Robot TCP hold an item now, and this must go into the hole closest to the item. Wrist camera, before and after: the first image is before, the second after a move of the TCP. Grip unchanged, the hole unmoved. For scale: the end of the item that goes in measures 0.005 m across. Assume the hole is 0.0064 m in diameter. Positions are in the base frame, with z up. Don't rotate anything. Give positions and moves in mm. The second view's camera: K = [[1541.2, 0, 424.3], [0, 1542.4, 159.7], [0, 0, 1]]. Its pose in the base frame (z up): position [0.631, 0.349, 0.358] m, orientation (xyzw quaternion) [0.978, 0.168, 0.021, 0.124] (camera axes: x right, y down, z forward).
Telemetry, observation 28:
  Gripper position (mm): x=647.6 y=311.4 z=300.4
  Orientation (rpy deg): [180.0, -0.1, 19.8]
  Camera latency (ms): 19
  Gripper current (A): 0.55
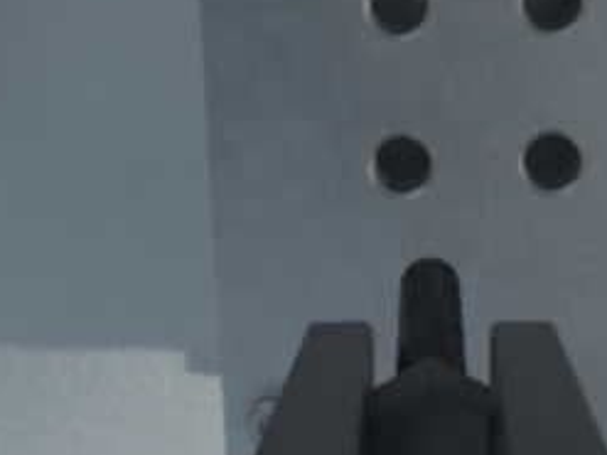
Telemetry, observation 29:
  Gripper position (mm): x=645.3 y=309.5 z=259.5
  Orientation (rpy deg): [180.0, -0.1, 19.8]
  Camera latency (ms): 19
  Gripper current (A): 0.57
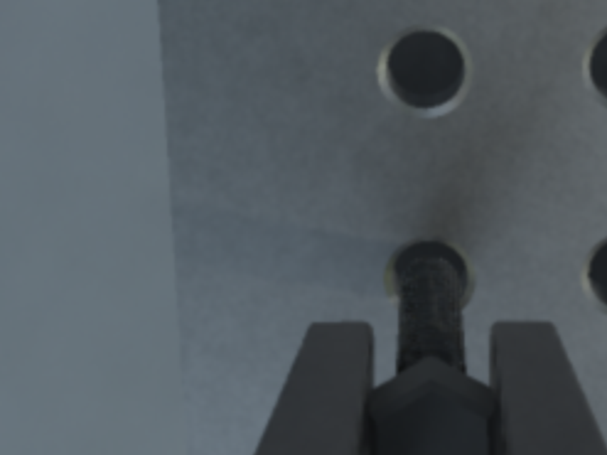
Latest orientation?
[180.0, -0.1, 19.8]
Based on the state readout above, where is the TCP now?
x=645.3 y=309.5 z=259.5
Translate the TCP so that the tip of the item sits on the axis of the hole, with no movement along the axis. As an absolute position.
x=645.3 y=309.3 z=259.5
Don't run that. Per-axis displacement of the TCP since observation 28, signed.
x=-2.3 y=-1.9 z=-40.9
